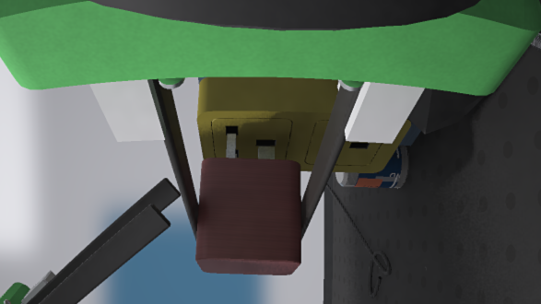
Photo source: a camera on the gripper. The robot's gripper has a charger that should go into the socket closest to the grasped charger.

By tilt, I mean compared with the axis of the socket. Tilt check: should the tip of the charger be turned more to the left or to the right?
left

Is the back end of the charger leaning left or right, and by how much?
Left, 2°

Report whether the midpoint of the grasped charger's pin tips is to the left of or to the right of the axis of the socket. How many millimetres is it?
0.0 mm

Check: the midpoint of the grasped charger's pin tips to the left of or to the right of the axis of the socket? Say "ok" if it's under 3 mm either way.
ok

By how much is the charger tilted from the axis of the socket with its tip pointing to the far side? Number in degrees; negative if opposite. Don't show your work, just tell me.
-5

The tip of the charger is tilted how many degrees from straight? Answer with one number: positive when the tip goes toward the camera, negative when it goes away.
+5°

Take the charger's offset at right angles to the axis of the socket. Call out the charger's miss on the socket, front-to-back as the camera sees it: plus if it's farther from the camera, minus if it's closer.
-1.9 mm

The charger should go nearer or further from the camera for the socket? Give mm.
Further, 1.9 mm.

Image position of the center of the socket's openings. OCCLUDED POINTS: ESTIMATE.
[251, 142]

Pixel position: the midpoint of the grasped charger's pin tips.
[251, 146]

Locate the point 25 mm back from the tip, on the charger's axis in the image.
[250, 193]

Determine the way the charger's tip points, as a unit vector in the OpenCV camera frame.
[0.03, -0.98, 0.22]

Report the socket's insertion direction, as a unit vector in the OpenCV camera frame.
[0.00, -0.95, 0.31]

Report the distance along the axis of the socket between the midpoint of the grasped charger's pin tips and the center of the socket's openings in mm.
3.6 mm

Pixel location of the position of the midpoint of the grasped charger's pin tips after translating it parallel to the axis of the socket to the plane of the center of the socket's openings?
[251, 140]

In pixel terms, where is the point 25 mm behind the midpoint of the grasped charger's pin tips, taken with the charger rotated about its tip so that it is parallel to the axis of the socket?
[251, 192]
